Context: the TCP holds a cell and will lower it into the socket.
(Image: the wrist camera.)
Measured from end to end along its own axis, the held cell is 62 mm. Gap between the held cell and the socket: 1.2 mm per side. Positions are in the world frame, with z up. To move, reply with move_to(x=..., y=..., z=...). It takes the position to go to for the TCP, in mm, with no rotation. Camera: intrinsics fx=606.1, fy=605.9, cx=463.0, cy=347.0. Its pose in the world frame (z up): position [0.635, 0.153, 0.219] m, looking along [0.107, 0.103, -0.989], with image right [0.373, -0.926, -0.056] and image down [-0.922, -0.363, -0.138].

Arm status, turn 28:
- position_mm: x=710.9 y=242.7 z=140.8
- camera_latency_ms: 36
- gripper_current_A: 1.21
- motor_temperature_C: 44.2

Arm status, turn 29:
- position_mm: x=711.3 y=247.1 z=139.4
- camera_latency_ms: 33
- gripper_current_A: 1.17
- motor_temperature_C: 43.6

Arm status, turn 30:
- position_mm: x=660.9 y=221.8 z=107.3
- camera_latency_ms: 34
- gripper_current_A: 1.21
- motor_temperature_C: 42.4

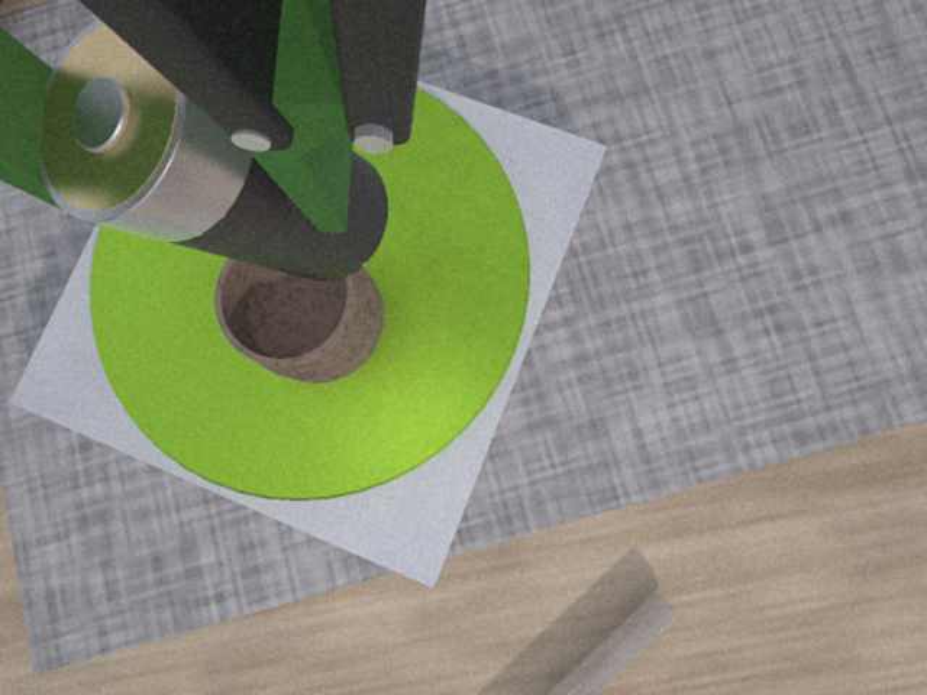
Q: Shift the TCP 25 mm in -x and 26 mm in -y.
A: move_to(x=635.9, y=195.8, z=107.3)
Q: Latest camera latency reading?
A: 34 ms
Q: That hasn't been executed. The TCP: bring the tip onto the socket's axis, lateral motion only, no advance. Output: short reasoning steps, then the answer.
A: Now at x=660.9 y=221.8 z=107.3
Move by x=-21.2 y=10.4 z=0.0
x: 660.9 - 21.2 = 639.7
y: 221.8 + 10.4 = 232.2
z: 107.3 + 0.0 = 107.3
Final answer: move_to(x=639.7, y=232.2, z=107.3)
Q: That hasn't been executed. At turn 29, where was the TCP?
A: x=711.3 y=247.1 z=139.4
